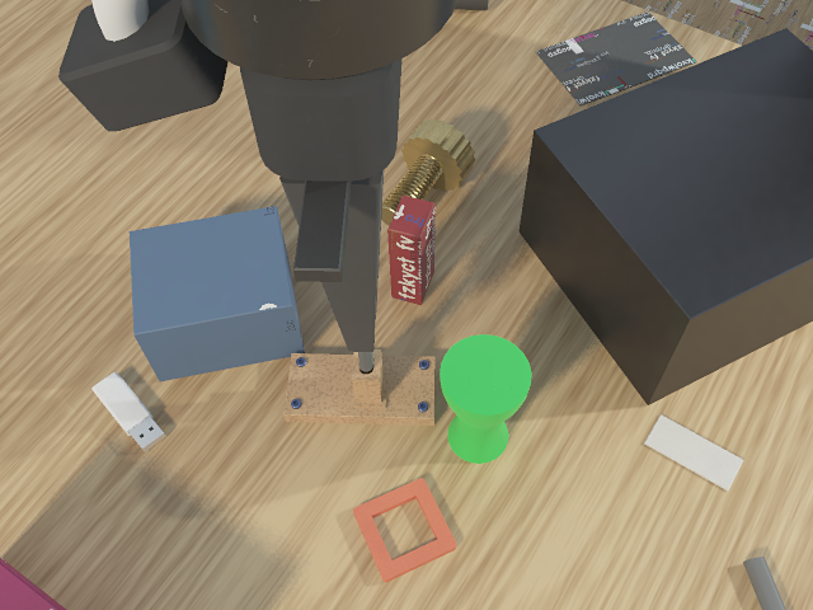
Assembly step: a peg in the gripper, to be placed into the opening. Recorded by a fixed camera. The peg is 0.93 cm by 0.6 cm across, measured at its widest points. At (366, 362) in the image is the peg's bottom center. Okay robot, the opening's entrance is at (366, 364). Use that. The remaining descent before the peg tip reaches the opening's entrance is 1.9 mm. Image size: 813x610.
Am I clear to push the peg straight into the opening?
Yes. It's lined up and straight, so push it straight in.
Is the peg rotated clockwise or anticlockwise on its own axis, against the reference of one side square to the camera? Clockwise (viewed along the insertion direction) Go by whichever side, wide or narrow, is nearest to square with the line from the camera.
clockwise
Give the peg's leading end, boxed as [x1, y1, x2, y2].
[359, 353, 373, 371]
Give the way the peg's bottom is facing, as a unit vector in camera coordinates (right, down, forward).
[0.01, 0.54, 0.84]
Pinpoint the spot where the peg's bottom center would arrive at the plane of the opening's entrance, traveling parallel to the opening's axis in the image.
(366, 364)
